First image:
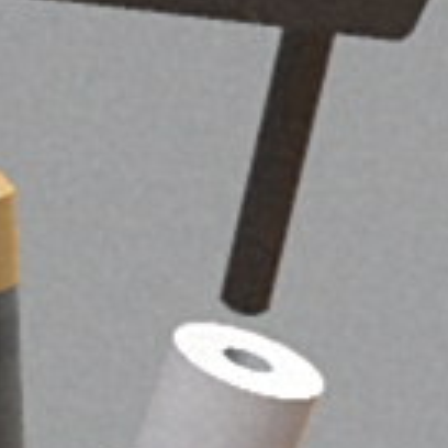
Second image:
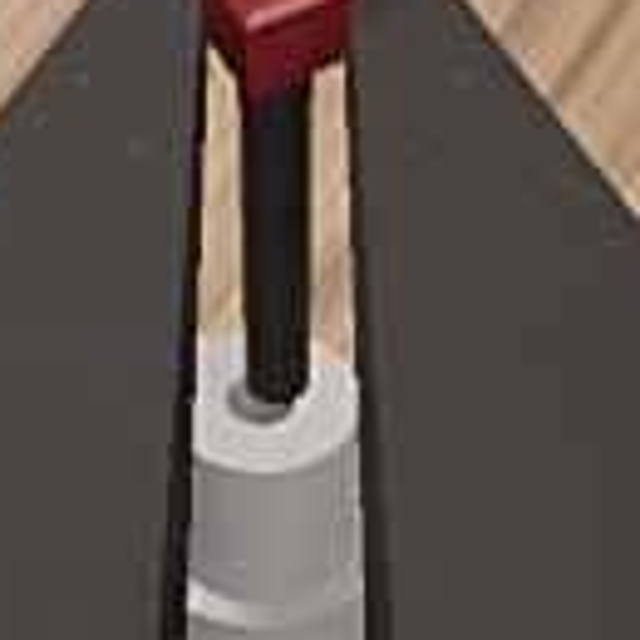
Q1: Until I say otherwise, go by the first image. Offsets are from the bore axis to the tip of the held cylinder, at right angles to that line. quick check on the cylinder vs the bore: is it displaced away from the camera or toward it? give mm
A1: toward the camera, 2.7 mm
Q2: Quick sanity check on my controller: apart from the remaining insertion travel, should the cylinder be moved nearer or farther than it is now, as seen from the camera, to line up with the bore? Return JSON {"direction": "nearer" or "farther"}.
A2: {"direction": "farther"}
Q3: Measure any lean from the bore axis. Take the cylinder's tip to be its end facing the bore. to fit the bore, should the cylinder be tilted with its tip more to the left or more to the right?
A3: left
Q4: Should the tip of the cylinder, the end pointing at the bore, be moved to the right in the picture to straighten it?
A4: No
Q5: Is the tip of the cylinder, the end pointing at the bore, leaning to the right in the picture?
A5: Yes
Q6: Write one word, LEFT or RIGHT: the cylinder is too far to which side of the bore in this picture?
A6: LEFT
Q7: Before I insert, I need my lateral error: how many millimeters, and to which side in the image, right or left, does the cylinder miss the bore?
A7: 1.9 mm, left
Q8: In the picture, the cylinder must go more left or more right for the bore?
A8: More right
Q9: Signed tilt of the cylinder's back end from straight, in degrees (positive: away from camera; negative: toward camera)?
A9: -4.8°
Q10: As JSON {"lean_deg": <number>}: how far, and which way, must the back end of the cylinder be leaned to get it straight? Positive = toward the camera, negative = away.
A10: {"lean_deg": -4.8}
